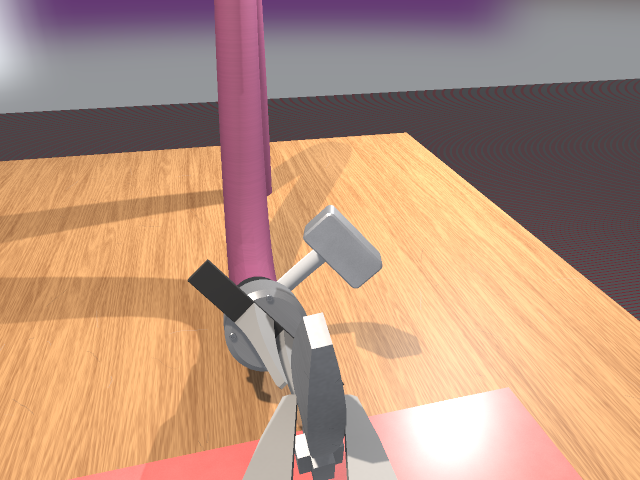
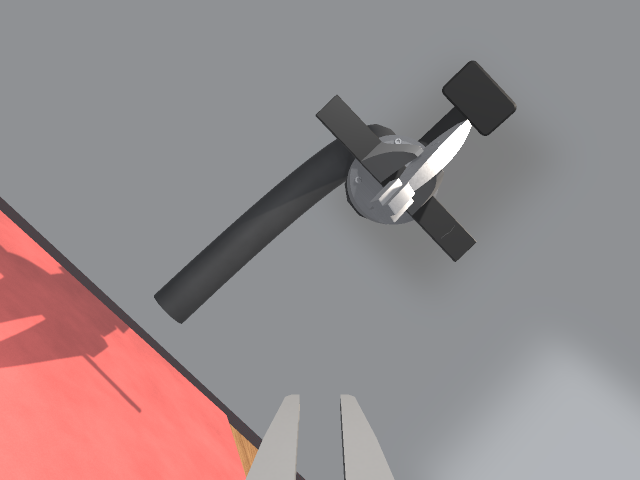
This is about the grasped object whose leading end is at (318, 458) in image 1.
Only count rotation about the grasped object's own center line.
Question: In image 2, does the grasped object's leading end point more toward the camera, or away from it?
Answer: Toward
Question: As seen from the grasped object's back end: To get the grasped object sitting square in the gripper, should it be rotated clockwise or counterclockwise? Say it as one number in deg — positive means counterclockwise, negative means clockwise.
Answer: -15
